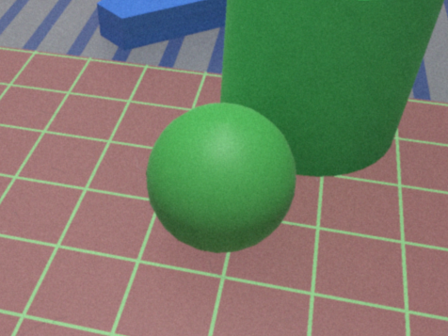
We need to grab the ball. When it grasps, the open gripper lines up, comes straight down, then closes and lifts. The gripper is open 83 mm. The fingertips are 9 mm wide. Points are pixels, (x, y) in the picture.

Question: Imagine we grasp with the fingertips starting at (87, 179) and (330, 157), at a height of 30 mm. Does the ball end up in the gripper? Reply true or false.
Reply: true
